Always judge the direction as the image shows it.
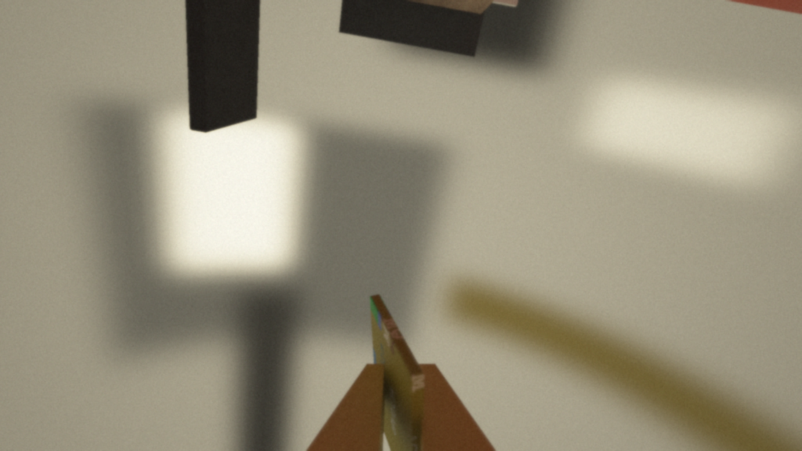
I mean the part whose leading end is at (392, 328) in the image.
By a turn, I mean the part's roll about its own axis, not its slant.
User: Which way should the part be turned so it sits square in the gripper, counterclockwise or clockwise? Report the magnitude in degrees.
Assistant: 19° clockwise
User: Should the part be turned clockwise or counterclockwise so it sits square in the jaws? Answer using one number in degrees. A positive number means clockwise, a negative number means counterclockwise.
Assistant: 19
